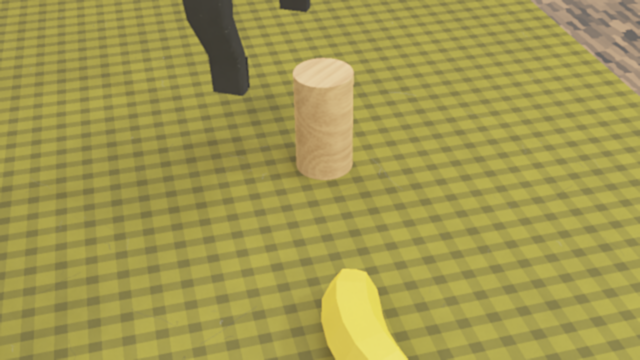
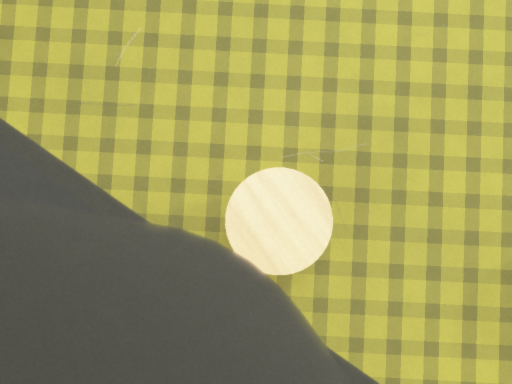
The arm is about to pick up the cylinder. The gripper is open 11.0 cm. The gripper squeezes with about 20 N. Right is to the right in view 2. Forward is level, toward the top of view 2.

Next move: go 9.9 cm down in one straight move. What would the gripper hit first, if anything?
The table
